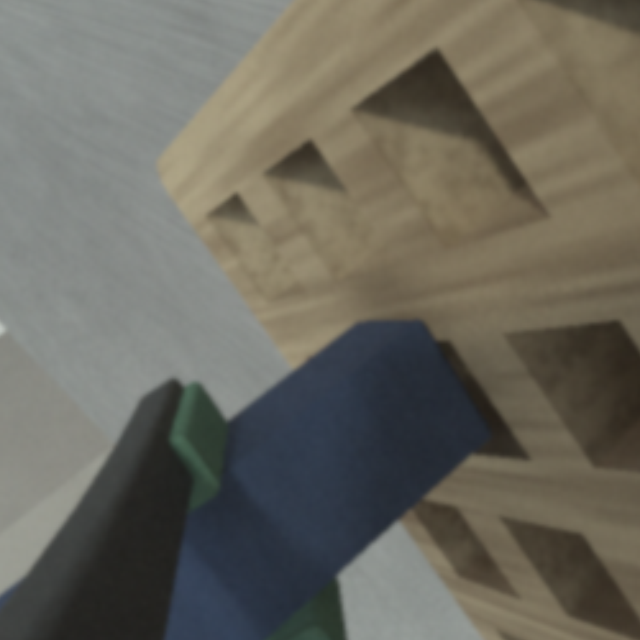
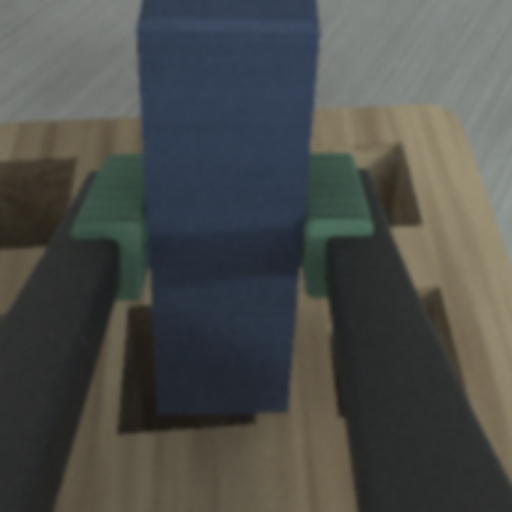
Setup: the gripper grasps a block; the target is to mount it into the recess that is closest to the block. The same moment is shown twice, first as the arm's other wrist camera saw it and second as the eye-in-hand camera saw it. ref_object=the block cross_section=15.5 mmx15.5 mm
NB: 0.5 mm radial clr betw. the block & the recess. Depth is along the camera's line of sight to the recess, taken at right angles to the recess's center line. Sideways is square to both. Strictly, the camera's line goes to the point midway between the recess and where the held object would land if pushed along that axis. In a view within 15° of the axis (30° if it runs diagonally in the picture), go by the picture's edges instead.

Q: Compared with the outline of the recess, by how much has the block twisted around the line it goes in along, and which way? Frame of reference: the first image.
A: Clockwise, 3°.

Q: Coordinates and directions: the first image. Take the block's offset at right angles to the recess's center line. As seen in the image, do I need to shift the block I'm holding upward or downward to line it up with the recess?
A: downward

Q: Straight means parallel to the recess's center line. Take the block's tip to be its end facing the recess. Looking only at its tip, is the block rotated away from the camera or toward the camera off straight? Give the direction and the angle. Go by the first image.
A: Toward the camera, 2°

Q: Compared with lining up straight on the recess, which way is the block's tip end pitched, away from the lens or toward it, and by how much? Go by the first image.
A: Toward the lens, 2°

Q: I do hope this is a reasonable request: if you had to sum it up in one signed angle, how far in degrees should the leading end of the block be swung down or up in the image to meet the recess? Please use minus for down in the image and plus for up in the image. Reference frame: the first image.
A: +2°

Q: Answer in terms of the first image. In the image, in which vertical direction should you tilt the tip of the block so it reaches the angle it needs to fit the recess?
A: Up

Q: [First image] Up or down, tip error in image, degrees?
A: Down 2°
